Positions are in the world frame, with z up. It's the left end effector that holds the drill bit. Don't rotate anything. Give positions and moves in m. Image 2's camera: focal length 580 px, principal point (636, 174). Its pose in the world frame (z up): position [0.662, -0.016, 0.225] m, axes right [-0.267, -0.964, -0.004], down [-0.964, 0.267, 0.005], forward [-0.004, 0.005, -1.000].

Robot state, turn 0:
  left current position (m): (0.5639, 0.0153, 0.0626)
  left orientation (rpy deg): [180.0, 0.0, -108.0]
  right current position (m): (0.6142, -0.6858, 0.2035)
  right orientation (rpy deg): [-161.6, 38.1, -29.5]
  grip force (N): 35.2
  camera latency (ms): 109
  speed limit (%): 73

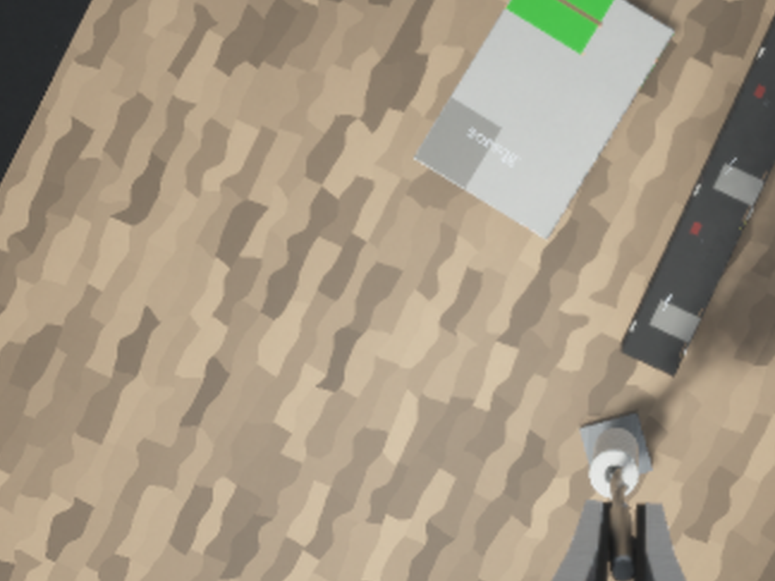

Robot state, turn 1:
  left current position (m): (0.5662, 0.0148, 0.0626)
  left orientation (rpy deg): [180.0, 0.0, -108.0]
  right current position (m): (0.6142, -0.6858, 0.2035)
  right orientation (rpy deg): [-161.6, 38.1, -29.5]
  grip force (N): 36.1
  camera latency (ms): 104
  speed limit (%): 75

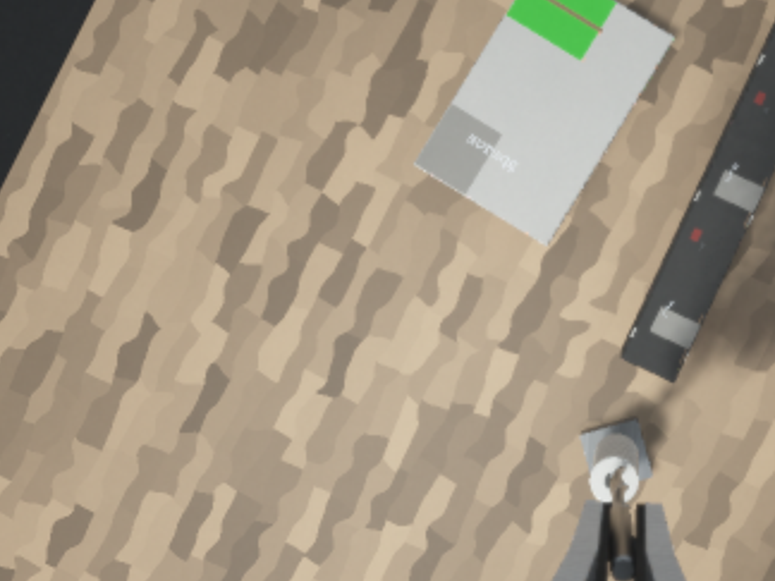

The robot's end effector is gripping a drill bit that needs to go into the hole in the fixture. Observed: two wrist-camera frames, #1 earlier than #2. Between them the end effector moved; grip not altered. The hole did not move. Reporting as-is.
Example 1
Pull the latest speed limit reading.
75%
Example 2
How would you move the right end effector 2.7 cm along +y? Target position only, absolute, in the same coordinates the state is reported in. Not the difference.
(0.6142, -0.6588, 0.2035)
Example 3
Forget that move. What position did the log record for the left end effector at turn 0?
(0.5639, 0.0153, 0.0626)
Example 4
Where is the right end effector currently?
(0.6142, -0.6858, 0.2035)
